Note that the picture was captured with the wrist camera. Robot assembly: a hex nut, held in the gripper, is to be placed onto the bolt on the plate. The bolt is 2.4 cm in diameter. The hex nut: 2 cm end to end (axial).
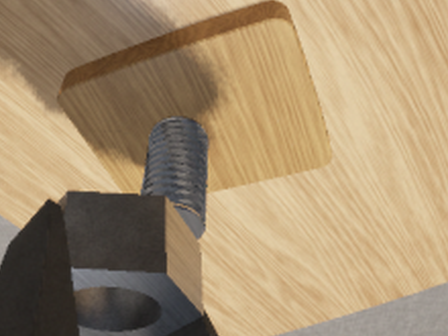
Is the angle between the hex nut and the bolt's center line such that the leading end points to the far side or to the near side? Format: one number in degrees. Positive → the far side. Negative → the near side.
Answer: -3
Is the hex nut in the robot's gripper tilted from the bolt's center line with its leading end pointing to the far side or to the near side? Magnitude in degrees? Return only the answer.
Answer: 3° to the near side
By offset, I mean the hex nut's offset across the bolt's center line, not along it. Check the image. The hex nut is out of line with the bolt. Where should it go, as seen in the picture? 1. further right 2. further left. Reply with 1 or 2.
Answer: 1
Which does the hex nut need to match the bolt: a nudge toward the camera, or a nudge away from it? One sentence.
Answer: It needs a nudge away from the camera.
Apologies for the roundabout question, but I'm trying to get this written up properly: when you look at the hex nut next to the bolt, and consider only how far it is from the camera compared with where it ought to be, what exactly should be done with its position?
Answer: Move it farther from the camera
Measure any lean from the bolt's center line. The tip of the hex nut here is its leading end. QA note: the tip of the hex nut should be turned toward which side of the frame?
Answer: Right
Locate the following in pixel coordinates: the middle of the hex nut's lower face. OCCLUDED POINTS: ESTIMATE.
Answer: (114, 238)
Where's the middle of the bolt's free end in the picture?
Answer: (170, 228)
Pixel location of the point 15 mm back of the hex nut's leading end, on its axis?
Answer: (111, 290)
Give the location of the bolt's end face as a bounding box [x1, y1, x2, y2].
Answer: [138, 207, 202, 247]
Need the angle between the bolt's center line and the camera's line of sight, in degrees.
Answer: 51
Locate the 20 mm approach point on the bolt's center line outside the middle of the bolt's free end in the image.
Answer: (164, 278)
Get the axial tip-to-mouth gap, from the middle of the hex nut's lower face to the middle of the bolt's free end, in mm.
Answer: 29.7
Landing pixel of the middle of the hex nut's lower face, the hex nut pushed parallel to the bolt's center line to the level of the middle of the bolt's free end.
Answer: (129, 158)
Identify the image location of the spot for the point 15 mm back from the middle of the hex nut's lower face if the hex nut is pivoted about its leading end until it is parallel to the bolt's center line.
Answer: (105, 288)
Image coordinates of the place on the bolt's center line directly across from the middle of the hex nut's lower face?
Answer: (161, 304)
